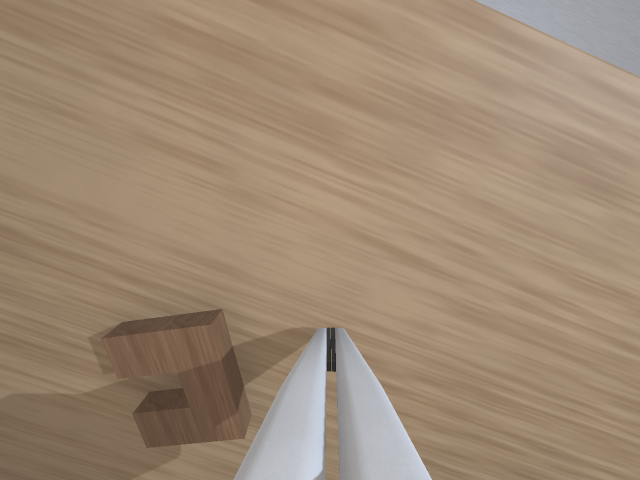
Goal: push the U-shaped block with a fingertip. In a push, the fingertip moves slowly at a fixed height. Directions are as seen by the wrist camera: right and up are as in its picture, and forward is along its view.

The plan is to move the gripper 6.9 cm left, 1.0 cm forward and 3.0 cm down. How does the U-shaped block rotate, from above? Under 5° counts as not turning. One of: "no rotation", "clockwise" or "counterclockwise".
no rotation

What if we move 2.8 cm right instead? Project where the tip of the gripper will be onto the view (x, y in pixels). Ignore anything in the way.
(384, 332)

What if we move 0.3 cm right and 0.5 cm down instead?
(336, 340)

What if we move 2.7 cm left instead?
(280, 332)

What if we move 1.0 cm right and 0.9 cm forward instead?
(347, 326)
